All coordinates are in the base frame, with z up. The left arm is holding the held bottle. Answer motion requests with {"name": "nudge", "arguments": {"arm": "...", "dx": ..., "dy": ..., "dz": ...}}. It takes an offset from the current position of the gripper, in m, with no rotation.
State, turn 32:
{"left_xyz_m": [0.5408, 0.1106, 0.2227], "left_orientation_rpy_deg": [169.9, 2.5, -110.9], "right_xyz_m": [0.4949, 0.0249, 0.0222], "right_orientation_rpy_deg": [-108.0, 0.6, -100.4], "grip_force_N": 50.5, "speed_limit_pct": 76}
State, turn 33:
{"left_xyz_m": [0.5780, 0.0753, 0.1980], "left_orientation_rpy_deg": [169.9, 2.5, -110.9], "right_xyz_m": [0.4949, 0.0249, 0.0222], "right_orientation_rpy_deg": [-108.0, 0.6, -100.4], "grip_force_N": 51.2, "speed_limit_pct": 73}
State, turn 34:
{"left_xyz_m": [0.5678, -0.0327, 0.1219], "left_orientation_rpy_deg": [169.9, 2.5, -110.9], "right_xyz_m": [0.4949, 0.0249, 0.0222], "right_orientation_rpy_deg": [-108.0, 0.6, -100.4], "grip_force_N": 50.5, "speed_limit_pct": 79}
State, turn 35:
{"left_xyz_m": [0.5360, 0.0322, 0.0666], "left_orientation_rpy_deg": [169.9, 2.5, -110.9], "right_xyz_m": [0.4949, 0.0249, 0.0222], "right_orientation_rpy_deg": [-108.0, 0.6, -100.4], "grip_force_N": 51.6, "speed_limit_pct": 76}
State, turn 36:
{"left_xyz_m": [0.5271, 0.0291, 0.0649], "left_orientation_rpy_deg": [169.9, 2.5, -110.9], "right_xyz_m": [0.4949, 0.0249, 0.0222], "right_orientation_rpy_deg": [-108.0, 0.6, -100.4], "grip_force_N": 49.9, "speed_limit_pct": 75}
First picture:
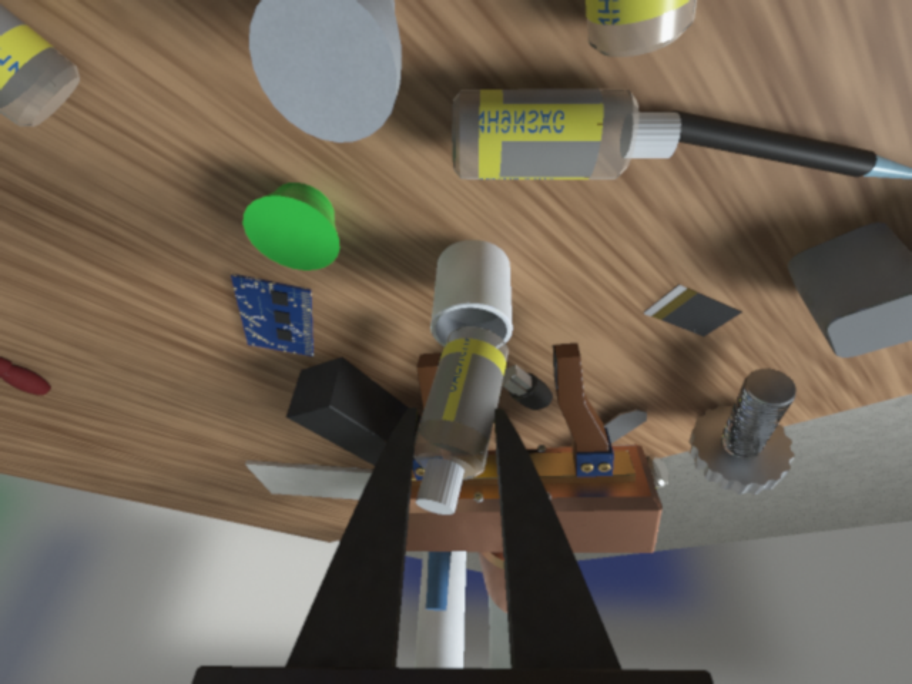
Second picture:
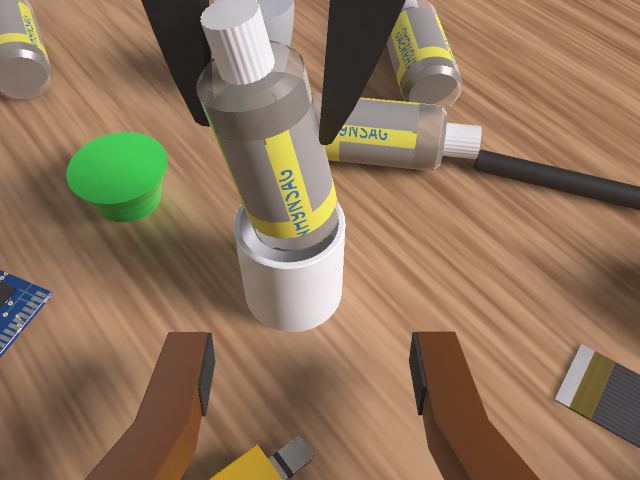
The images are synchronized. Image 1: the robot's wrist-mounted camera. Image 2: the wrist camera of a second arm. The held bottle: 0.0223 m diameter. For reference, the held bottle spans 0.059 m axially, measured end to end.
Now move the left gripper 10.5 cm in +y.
{"name": "nudge", "arguments": {"arm": "left", "dx": 0.0000, "dy": 0.1050, "dz": 0.0000}}
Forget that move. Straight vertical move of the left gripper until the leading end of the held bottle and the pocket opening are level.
{"name": "nudge", "arguments": {"arm": "left", "dx": 0.0000, "dy": 0.0000, "dz": -0.0034}}
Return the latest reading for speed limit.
75%
